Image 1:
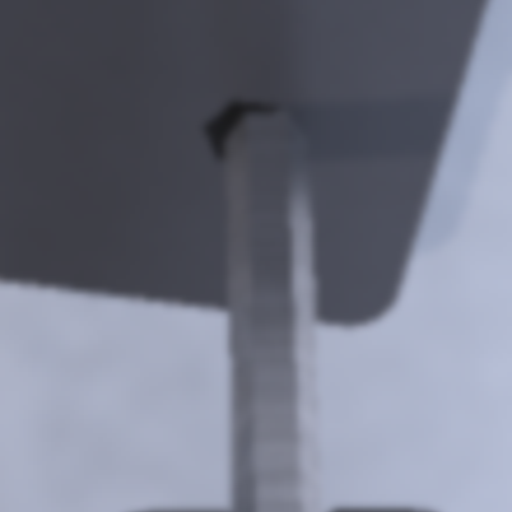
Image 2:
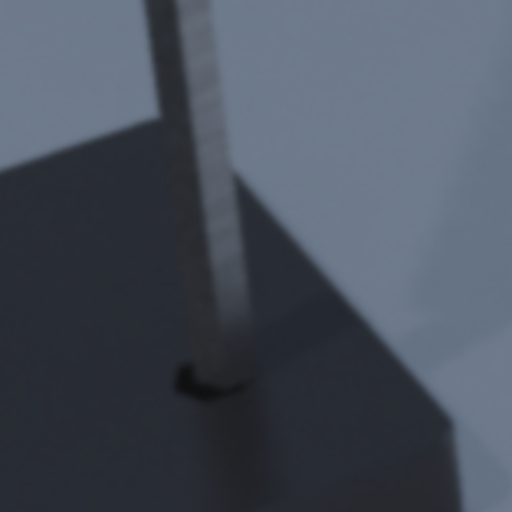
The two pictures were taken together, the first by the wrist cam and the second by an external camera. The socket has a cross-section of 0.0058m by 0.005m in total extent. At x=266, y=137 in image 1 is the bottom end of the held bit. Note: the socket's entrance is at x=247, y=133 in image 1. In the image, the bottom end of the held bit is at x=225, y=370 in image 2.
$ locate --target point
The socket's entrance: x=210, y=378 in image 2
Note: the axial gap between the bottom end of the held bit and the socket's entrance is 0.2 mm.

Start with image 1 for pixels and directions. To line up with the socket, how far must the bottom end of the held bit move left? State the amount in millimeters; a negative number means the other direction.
1.2
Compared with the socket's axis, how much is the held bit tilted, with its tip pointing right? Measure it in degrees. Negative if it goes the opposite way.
-0.2
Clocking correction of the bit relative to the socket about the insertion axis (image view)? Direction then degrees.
CW 9.9 deg
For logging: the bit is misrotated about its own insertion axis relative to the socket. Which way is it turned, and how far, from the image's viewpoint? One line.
counterclockwise 9.9 degrees
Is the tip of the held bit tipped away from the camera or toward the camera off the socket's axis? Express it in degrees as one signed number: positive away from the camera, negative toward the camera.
-0.4
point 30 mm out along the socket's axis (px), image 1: x=252, y=465
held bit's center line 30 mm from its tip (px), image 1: x=275, y=472
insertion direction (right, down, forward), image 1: [0.03, -0.74, 0.67]
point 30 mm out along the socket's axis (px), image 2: x=159, y=22
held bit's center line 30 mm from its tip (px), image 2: x=178, y=14
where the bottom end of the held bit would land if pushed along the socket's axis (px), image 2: x=226, y=372
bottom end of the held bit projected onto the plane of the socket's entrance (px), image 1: x=266, y=135
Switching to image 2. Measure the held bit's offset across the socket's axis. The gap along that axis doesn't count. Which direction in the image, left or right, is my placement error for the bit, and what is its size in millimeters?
Right, 1.2 mm
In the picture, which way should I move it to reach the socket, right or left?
left
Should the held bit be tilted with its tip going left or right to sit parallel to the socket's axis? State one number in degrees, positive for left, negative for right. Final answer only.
-0.3
